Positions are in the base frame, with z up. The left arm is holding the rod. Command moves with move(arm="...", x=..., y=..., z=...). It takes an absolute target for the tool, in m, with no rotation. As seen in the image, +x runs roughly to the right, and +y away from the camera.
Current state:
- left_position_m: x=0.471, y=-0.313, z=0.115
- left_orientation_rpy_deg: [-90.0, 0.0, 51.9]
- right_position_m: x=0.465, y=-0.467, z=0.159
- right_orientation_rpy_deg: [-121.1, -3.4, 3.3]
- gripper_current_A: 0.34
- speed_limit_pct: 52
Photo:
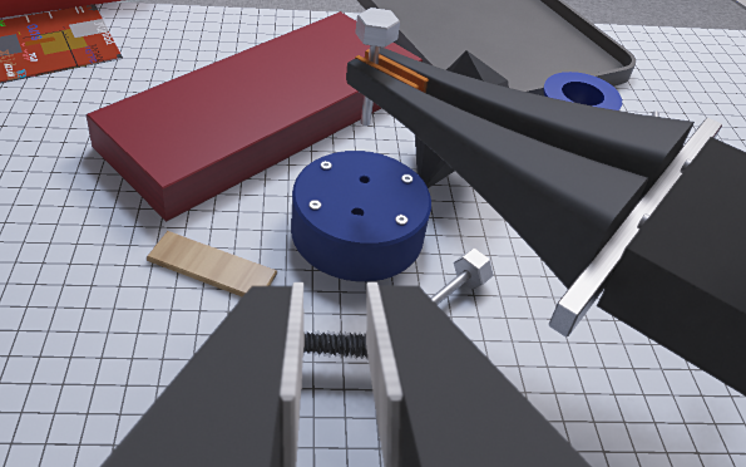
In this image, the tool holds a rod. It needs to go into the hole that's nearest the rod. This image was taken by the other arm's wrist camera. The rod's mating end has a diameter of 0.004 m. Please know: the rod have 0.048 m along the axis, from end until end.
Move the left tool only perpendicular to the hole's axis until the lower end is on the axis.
move(arm="left", x=0.474, y=-0.309, z=0.115)
